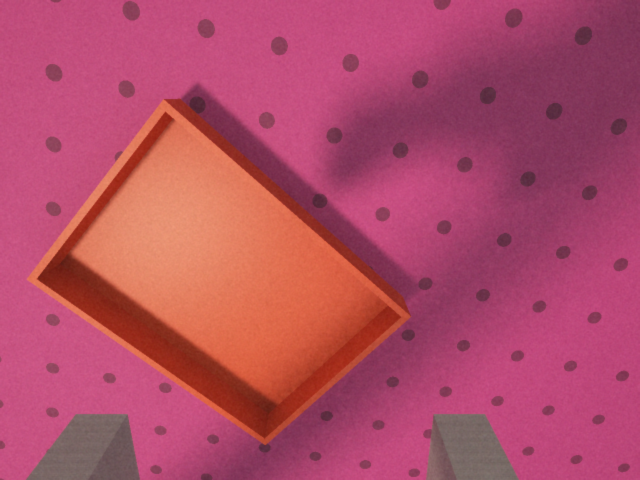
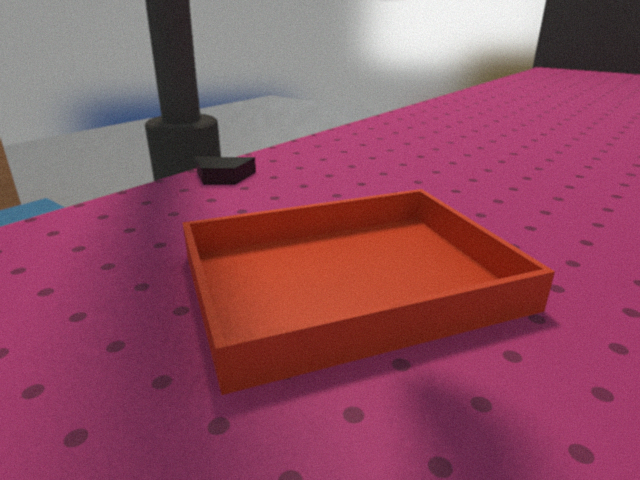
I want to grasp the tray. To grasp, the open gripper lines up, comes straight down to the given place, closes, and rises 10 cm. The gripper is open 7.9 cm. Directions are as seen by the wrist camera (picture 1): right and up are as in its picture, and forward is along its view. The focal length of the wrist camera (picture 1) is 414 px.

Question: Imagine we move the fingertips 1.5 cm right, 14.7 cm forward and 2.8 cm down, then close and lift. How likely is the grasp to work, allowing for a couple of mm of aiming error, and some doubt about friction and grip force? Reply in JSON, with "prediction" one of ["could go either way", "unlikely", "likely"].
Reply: {"prediction": "could go either way"}

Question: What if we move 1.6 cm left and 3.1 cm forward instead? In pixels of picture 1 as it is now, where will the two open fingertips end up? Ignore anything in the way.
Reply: (128, 403) and (358, 403)

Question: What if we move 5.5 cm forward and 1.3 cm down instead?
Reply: (196, 411) and (392, 412)

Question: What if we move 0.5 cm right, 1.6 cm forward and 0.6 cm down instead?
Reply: (173, 443) and (430, 443)

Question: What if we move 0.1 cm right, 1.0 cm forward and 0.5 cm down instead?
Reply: (154, 448) and (423, 448)

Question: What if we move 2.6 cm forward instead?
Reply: (170, 408) and (408, 408)

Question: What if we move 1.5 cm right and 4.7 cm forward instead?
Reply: (230, 385) and (436, 385)

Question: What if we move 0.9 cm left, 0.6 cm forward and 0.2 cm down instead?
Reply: (111, 444) and (390, 444)

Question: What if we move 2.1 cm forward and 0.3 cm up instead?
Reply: (164, 405) and (411, 406)
